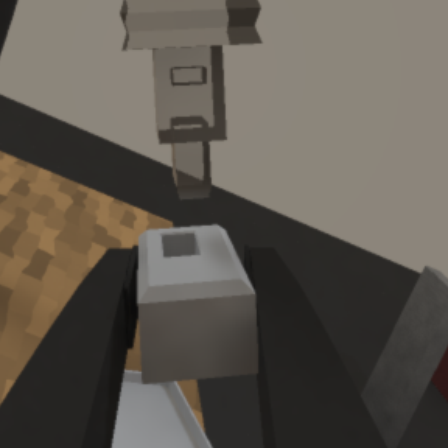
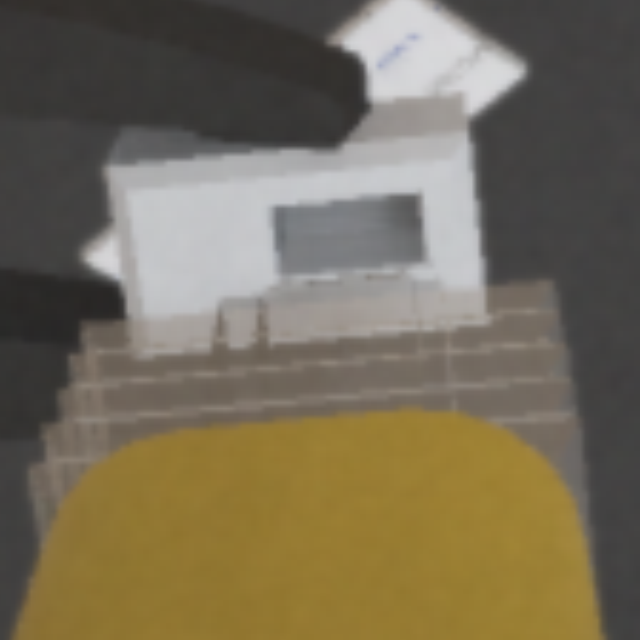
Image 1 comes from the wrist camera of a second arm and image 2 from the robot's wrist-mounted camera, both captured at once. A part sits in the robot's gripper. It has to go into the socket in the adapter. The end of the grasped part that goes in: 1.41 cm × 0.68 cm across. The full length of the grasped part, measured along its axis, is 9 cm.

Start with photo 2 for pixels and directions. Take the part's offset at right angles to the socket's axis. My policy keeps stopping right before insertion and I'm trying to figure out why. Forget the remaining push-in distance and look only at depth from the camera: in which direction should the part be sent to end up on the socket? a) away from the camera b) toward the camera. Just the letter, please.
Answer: b
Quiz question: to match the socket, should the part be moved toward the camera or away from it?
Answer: Toward it
